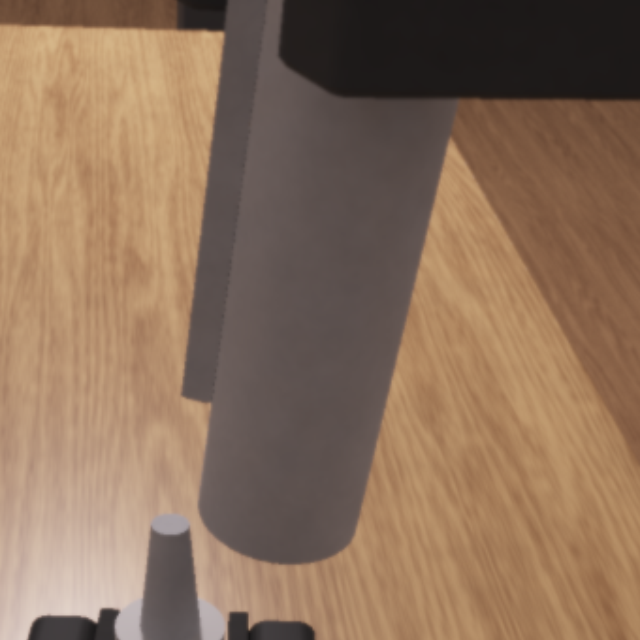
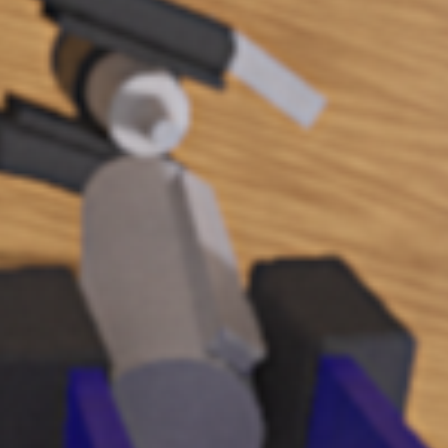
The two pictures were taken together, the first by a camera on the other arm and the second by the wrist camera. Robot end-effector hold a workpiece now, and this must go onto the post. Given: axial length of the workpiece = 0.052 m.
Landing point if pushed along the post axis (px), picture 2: (138, 208)
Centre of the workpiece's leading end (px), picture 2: (140, 211)
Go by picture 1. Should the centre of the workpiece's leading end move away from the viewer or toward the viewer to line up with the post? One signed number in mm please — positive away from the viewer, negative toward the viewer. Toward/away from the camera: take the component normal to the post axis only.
-0.4
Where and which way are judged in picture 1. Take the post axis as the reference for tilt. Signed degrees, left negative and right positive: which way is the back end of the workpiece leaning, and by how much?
+6°
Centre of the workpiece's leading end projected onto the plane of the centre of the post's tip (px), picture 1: (276, 524)
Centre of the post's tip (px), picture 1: (170, 524)
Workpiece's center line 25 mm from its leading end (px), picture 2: (153, 298)
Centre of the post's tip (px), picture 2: (166, 135)
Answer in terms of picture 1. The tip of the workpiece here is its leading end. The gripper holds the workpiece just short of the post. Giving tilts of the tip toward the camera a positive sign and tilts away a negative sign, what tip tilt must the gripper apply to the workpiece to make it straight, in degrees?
+5°
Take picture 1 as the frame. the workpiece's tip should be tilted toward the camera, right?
yes
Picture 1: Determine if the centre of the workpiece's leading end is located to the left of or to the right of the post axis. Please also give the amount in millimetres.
Right, 9.1 mm
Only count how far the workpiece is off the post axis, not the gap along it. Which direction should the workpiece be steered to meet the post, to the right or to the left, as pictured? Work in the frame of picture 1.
It should be steered to the left.
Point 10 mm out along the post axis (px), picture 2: (185, 155)
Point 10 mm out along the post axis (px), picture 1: (170, 420)
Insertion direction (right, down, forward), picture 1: [-0.06, 0.79, 0.61]
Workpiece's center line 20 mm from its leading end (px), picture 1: (316, 308)
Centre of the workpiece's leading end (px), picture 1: (277, 514)
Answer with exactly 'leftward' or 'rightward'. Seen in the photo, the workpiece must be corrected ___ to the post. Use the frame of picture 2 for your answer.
rightward
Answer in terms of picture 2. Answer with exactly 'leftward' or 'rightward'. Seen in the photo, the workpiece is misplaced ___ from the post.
leftward
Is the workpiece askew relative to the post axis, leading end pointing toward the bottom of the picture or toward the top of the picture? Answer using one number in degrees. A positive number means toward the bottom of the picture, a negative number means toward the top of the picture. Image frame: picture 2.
-3
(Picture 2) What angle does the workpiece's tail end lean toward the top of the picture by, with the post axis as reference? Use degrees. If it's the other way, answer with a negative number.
-3
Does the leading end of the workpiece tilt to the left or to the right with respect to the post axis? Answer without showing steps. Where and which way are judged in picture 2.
Right
